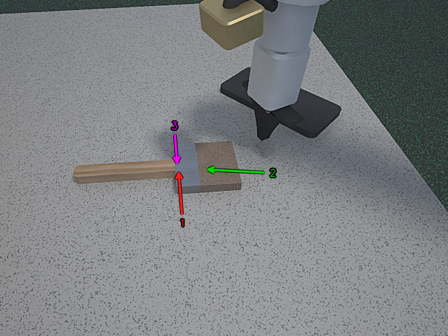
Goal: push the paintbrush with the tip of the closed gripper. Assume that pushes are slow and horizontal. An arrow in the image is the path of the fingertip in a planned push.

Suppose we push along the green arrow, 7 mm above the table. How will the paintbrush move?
It slides along with almost no turn.
